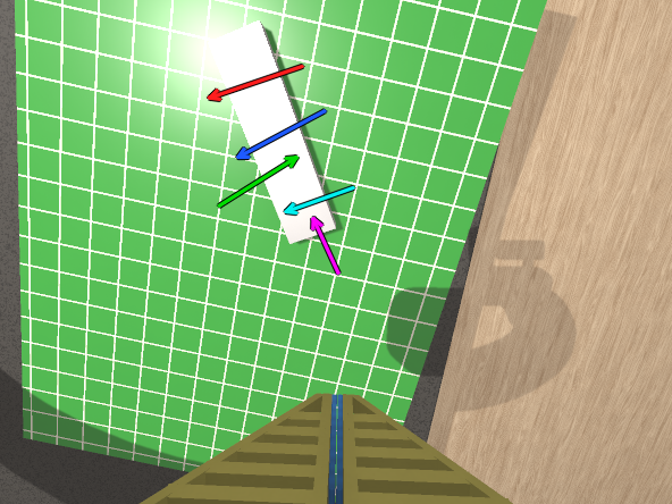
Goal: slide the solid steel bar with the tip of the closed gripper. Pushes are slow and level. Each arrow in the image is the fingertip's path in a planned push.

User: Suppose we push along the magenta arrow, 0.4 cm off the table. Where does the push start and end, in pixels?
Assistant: From (338, 272) to (313, 218)

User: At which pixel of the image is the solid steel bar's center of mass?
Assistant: (277, 140)

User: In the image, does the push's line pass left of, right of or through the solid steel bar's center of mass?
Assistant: Through it

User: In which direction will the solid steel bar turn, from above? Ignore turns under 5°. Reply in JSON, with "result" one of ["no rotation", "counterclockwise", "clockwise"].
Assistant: {"result": "no rotation"}
